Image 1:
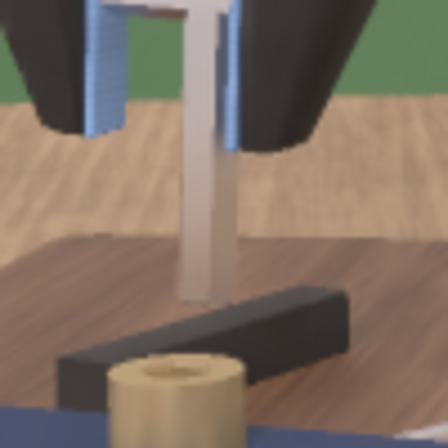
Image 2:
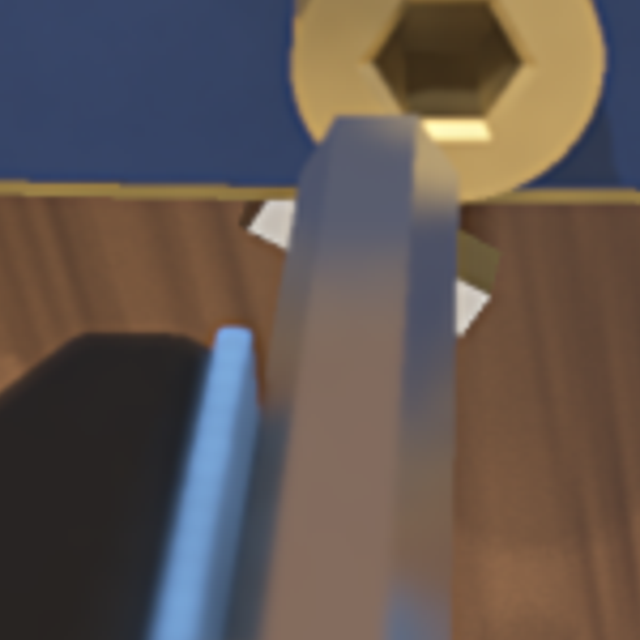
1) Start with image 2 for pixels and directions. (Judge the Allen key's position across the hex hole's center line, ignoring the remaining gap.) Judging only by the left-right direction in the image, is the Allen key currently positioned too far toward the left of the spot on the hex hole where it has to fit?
Yes

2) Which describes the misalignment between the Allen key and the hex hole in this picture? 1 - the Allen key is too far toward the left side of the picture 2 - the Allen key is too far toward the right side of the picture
1

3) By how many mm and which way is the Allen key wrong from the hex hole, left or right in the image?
3.9 mm left

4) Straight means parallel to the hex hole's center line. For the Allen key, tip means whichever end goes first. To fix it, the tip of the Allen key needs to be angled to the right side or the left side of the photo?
It needs to be angled to the left side.

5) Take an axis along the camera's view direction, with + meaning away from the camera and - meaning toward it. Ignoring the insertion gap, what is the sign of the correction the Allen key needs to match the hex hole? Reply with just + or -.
-

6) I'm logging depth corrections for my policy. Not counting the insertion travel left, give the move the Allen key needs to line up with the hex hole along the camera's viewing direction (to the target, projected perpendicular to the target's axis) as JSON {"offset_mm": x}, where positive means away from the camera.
{"offset_mm": -1.0}
